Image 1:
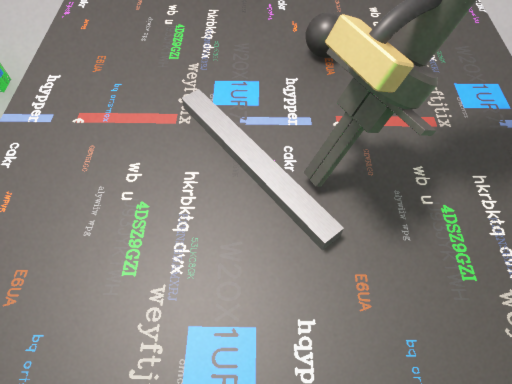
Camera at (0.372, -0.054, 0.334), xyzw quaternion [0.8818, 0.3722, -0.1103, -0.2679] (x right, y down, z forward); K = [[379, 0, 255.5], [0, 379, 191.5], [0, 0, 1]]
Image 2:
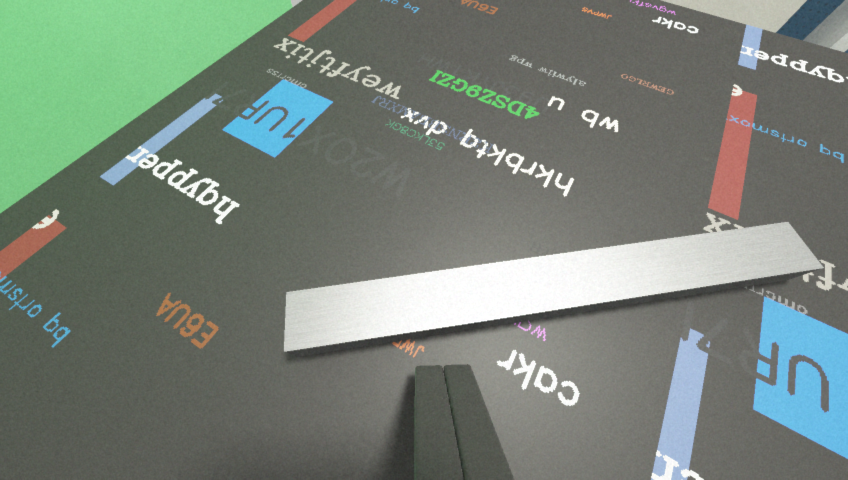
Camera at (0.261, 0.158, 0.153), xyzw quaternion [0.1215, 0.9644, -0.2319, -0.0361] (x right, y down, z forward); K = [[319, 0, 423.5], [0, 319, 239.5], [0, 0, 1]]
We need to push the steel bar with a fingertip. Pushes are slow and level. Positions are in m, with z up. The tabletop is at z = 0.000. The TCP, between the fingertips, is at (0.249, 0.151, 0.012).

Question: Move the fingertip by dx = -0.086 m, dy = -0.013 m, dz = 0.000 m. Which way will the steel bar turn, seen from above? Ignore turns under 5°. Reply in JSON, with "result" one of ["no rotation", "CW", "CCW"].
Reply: {"result": "no rotation"}

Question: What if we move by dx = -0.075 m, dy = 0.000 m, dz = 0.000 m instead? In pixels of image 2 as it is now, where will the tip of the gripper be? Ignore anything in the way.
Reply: (608, 329)
